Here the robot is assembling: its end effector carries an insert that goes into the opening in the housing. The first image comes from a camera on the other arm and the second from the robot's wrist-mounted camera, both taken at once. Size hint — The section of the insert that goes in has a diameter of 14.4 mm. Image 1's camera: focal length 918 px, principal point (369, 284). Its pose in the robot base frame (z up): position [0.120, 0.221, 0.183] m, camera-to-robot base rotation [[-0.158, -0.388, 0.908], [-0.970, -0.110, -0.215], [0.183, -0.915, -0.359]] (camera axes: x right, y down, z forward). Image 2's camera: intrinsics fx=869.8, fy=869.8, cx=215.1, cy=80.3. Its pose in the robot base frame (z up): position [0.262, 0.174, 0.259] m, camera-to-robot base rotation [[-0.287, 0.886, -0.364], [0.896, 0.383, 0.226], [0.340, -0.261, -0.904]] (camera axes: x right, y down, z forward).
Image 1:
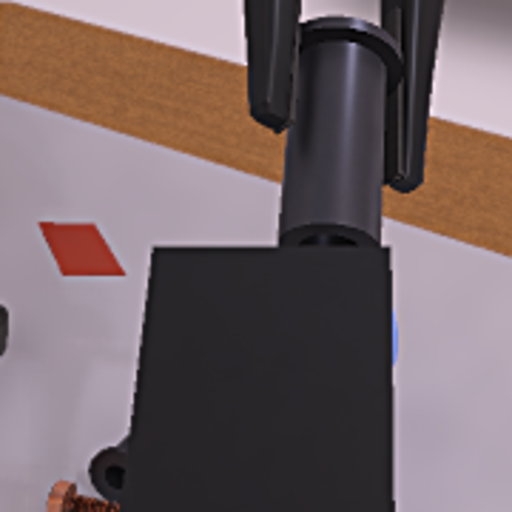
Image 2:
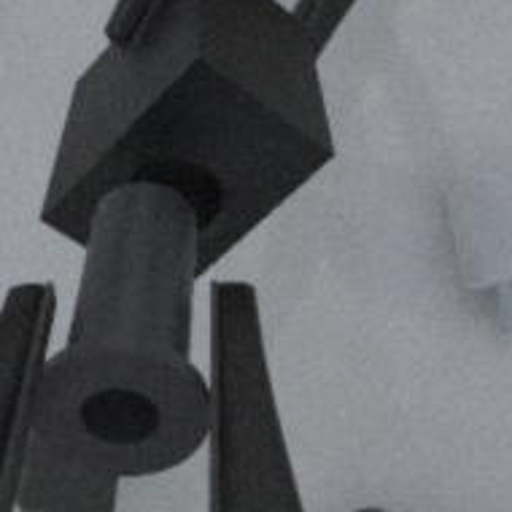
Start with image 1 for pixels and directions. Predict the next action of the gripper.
Shift the insert 6 mm to the left and 2 mm further from the camera. Then push it straight in.
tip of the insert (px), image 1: (328, 249)
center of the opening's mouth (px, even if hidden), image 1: (283, 327)
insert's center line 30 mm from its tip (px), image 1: (338, 76)
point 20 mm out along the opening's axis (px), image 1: (289, 200)
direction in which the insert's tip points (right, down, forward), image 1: [-0.03, 0.90, -0.44]
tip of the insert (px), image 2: (145, 224)
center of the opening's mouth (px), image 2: (174, 203)
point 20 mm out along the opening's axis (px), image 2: (169, 296)
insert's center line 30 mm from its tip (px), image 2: (122, 394)
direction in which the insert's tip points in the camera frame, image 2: [0.01, -0.48, 0.88]
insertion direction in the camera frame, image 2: [0.00, -0.50, 0.86]
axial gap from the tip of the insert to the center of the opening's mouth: 11 mm
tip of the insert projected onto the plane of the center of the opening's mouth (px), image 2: (150, 177)
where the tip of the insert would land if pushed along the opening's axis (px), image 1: (327, 322)
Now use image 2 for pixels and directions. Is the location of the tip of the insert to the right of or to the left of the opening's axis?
left
